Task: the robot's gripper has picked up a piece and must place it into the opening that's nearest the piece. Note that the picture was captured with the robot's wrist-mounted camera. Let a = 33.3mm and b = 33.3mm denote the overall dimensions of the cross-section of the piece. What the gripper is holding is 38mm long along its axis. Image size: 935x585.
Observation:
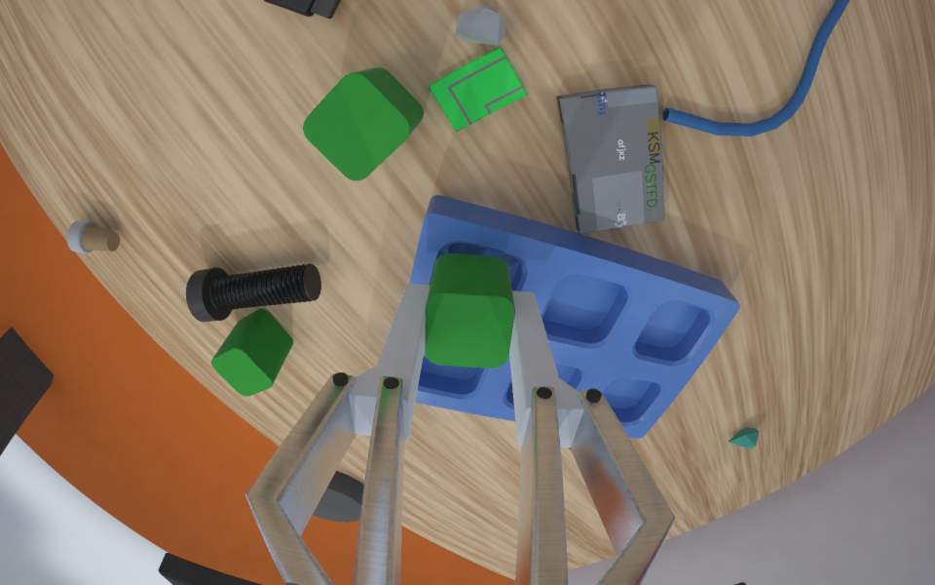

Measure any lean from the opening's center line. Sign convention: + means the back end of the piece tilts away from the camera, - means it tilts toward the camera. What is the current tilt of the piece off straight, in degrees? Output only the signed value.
-6
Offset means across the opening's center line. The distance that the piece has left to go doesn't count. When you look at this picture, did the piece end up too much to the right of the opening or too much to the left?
left
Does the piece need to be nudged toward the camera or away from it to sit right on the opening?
Away from it
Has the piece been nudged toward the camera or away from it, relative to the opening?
Toward it
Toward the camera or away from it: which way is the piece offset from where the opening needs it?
Toward
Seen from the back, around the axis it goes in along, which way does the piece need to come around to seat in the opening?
Clockwise
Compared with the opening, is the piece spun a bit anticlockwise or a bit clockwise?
anticlockwise
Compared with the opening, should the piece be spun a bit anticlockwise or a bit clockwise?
clockwise
